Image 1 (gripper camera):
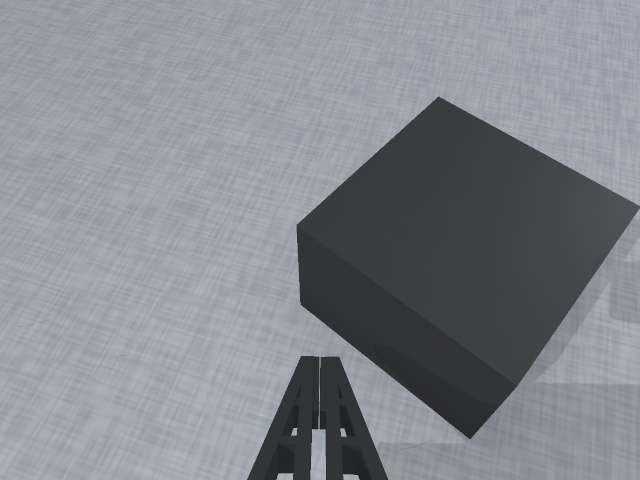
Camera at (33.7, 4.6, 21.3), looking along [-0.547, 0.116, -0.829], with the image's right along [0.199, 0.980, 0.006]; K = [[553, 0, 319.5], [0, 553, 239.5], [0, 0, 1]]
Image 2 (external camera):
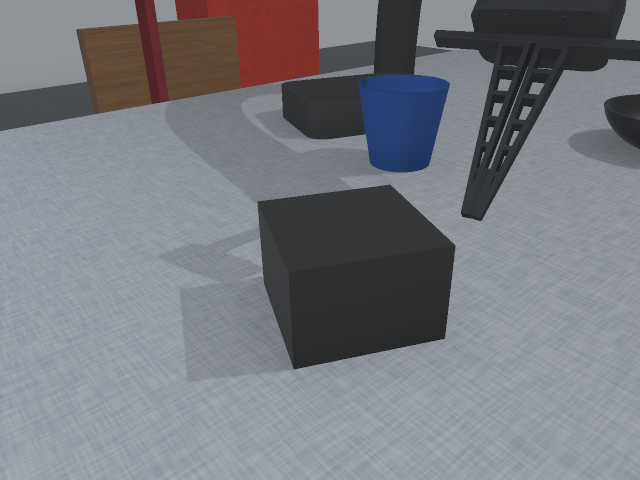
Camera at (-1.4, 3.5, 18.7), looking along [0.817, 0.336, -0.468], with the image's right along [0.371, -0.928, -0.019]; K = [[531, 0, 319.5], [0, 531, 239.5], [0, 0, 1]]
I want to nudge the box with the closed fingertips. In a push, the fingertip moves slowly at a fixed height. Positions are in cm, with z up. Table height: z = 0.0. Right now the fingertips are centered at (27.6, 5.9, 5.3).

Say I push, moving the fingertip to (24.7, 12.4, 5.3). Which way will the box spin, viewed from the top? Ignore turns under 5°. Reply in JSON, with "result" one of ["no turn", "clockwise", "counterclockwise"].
{"result": "counterclockwise"}
